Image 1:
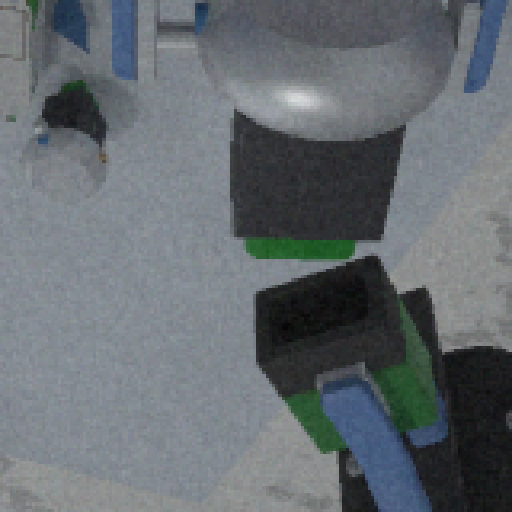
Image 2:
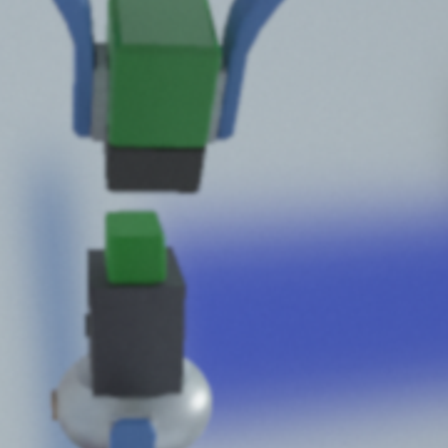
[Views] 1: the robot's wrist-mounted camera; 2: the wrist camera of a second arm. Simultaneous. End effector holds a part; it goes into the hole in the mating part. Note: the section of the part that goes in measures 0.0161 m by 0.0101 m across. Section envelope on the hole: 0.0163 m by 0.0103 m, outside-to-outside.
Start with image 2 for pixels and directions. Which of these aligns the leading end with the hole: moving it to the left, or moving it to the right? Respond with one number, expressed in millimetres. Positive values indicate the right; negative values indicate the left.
1.3
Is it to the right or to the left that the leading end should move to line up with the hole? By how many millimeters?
1.3 mm right
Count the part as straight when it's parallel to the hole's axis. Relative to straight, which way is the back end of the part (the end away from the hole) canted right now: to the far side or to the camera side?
Camera side
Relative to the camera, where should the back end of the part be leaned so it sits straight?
Away from the camera
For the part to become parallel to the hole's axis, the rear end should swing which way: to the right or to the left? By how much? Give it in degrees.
6° left
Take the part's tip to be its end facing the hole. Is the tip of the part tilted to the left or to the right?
The tip is tilted to the left.
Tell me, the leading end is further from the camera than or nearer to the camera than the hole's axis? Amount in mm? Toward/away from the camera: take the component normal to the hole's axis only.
3.1 mm nearer
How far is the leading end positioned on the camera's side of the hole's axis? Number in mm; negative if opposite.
3.1
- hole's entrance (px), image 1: (317, 308)
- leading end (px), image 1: (298, 235)
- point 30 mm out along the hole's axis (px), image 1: (237, 181)
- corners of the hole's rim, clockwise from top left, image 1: (268, 298), (363, 268), (369, 318), (270, 348)
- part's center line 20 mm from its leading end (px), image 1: (312, 136)
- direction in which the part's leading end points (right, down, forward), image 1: [-0.01, 0.66, 0.75]
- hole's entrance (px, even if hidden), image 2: (148, 151)
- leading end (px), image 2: (134, 222)
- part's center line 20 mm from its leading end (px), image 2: (133, 323)
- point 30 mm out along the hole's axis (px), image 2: (136, 267)
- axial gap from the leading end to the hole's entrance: 14.7 mm
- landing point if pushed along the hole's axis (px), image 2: (139, 162)
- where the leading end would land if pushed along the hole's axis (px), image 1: (333, 294)
